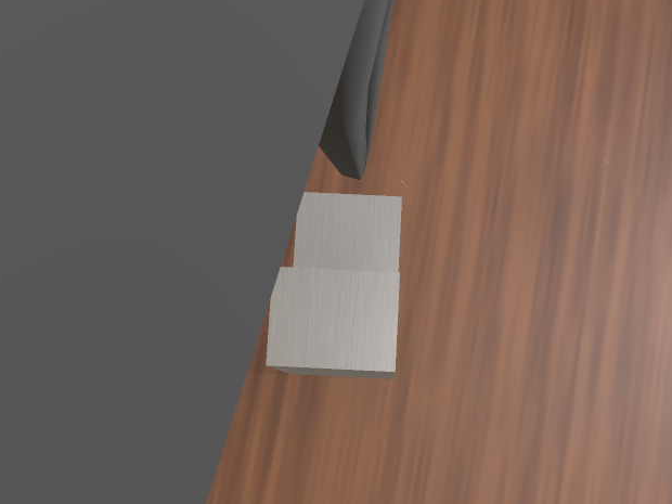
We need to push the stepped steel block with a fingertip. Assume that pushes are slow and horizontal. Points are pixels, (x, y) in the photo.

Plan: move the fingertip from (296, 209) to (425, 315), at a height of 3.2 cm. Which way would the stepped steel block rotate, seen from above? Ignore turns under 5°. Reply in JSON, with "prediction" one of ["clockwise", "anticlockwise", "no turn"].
{"prediction": "clockwise"}

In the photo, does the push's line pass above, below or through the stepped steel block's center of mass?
Above it

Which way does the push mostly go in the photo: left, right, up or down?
right
